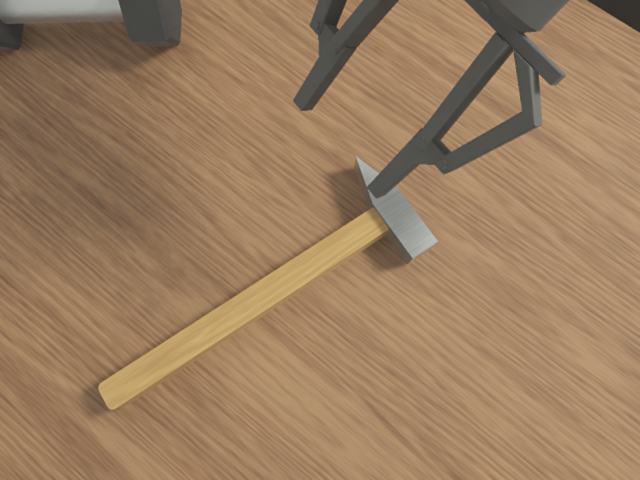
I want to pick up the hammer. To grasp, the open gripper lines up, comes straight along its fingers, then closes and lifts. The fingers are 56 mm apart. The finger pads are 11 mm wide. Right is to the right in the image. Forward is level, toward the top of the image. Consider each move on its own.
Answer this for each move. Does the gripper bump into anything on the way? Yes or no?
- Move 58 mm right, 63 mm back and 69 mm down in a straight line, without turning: No
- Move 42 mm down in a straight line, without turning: No
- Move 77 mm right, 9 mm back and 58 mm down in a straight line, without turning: No
